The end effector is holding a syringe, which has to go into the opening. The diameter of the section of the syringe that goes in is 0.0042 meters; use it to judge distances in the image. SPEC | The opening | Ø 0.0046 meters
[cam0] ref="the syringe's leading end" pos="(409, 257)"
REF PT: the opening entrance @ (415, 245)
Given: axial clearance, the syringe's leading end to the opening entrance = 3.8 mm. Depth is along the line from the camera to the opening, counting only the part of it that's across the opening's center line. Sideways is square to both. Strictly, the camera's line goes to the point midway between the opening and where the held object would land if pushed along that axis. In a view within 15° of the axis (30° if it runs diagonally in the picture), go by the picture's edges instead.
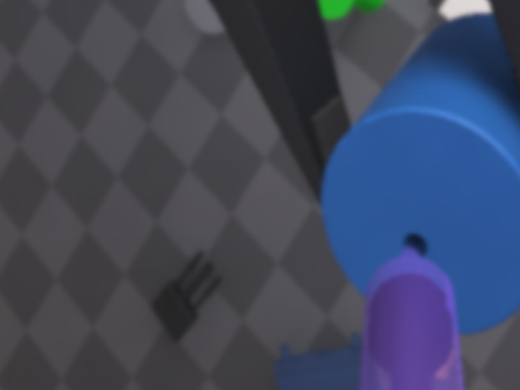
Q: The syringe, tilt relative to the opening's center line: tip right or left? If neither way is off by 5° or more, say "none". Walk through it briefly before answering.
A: Tip at (409, 257)
30 mm back along its center line: (411, 364)
If it were straight, that would be at (350, 369)
The difference has a component of 52.5 px right
At about 7.24 px/mm, that's 52.5 / 7.24 = 7.3 mm
Its rear end leans asin(7.3 / 30) = 14° that way, so its tip points left
=> Left
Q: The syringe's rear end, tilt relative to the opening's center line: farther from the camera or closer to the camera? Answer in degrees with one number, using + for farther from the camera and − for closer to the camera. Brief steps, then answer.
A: Tip at (409, 257)
30 mm back along its center line: (411, 364)
If it were straight, that would be at (350, 369)
The difference has a component of 33.2 px closer to the camera
At about 5.89 px/mm, that's 33.2 / 5.89 = 5.6 mm
Its rear end leans asin(5.6 / 30) = 11° that way, so its tip points farther from the camera
=> -11
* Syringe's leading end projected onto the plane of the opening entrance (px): (415, 245)
